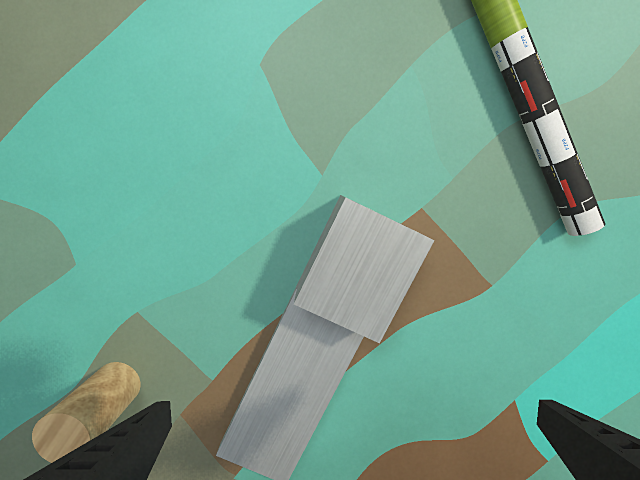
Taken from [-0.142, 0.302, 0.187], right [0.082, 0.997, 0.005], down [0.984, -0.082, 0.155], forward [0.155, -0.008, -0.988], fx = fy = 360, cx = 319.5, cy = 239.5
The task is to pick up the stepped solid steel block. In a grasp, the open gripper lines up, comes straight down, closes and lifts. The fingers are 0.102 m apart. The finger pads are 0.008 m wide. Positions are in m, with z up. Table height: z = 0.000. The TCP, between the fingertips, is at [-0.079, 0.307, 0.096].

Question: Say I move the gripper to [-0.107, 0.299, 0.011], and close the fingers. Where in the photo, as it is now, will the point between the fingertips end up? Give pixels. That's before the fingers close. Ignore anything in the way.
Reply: [319, 256]

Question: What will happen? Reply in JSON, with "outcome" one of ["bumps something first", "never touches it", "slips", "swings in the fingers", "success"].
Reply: {"outcome": "swings in the fingers"}
